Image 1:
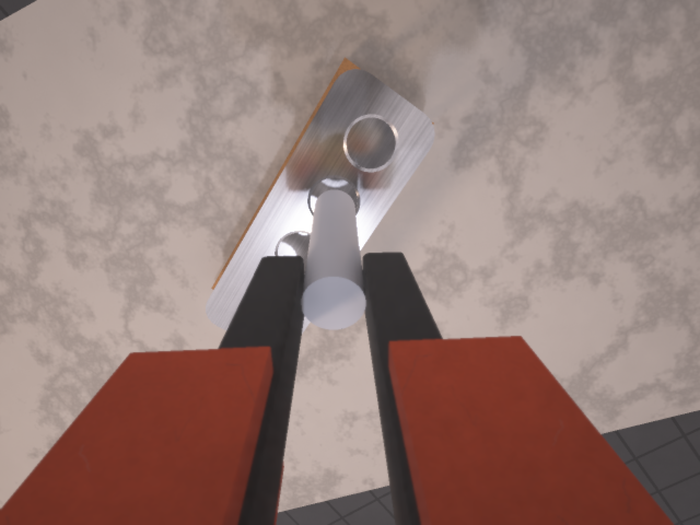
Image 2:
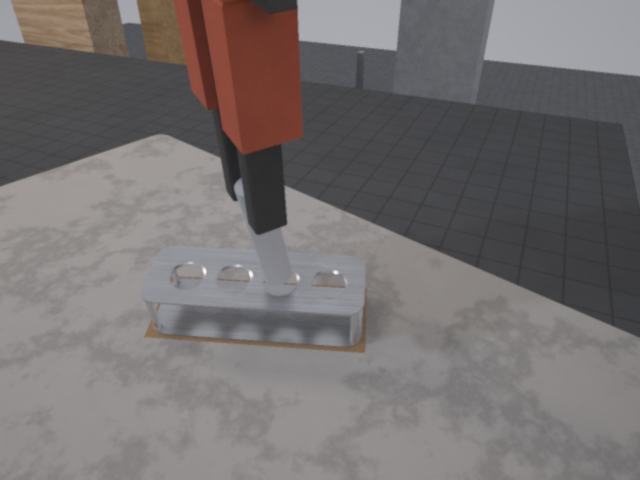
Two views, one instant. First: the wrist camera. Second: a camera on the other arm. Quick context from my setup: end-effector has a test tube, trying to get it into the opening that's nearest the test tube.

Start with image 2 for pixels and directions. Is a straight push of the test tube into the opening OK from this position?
No. Swing the test tube's rear end 7° right and 2° away from the camera, pivoting on its tip. Then push it straight in.
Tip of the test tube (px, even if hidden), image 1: (334, 208)
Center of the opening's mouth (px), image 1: (334, 201)
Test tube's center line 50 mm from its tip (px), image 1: (334, 260)
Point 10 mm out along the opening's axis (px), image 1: (334, 207)
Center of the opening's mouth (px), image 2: (280, 281)
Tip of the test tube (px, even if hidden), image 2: (278, 275)
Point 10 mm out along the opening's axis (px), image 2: (279, 270)
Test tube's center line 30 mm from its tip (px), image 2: (268, 243)
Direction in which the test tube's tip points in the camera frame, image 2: [0.12, 0.69, 0.72]
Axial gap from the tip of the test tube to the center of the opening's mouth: 6.8 mm
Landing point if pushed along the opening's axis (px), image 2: (278, 282)
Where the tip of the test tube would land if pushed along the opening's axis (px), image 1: (334, 205)
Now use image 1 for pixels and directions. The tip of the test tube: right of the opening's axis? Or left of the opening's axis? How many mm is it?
Right, 0.3 mm
